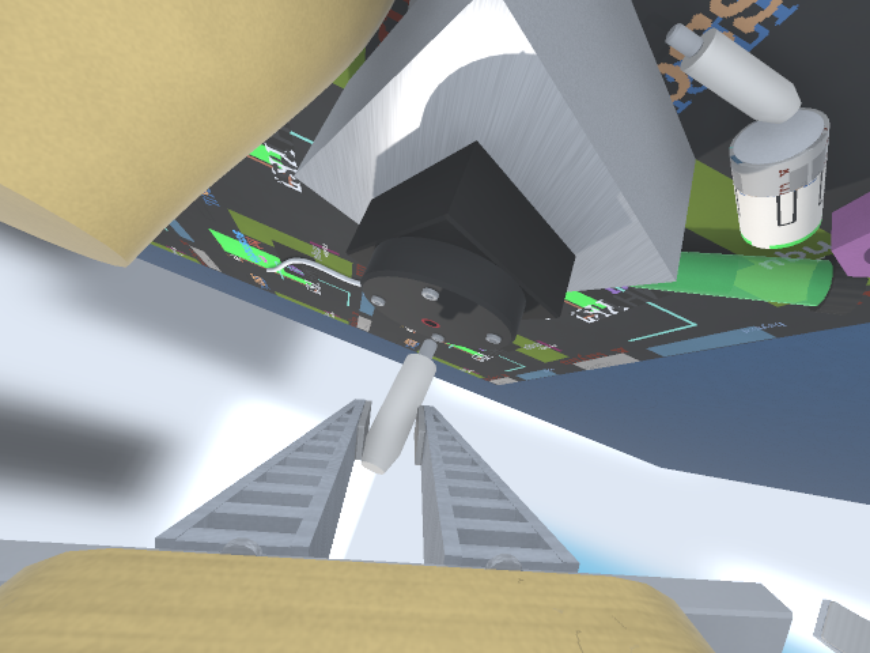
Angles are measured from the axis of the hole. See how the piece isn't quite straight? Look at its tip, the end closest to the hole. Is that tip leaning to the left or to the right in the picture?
Right
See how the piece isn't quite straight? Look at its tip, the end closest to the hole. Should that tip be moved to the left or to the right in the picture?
Left
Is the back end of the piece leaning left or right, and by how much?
Left, 4°
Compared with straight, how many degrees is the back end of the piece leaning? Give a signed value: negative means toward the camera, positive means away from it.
-21°
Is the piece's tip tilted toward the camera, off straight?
No.
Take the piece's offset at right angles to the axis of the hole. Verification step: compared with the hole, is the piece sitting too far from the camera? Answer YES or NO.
NO
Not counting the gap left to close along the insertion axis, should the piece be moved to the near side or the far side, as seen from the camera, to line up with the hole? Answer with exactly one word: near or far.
far
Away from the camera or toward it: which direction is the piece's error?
Toward the camera.
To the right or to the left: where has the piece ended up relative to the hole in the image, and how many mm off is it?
To the right, 3.0 mm
